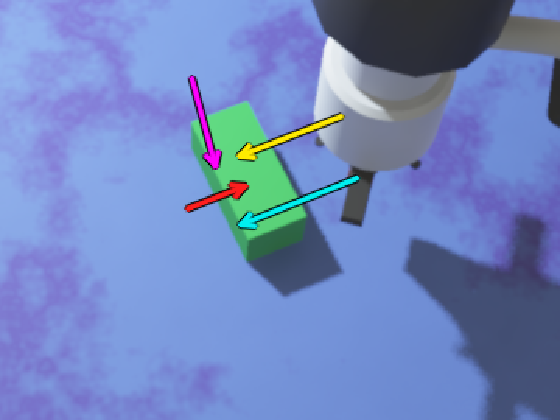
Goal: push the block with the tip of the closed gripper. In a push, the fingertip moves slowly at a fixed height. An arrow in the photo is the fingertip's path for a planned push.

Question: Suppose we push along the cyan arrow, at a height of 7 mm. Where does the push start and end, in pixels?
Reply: From [356, 178] to [240, 224]

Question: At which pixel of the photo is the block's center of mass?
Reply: [246, 181]

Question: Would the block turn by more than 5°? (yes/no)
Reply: yes
